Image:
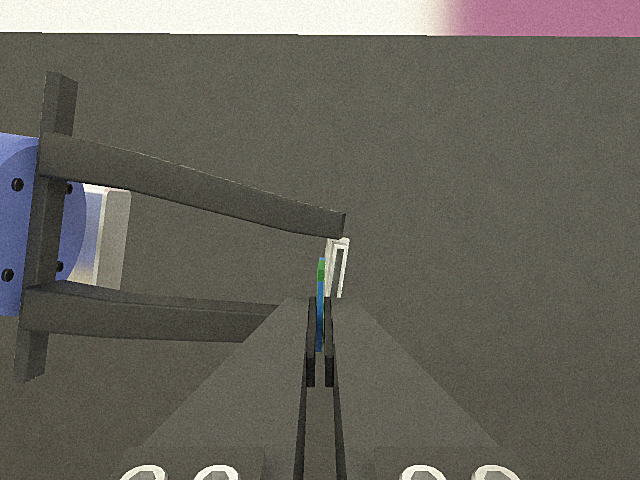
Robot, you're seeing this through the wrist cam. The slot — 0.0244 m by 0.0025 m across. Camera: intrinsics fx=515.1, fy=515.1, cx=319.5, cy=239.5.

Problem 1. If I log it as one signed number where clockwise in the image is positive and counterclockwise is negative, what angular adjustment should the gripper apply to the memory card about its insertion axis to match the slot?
7°
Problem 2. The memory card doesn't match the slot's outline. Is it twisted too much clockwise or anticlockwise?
anticlockwise
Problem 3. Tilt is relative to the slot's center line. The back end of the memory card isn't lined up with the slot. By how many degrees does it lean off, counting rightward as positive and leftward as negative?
-3°
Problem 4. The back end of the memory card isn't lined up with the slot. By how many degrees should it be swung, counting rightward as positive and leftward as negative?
+3°
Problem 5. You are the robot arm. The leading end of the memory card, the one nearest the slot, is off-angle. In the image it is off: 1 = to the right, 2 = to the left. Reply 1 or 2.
1
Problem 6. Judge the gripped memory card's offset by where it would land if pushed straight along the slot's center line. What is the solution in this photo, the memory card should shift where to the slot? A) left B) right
B
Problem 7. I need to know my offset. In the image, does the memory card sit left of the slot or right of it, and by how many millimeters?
Left of it, 5.1 mm
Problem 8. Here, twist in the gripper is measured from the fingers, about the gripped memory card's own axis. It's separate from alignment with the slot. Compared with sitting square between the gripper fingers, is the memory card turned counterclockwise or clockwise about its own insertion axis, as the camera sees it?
Clockwise
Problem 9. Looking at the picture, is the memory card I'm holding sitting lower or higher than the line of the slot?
lower
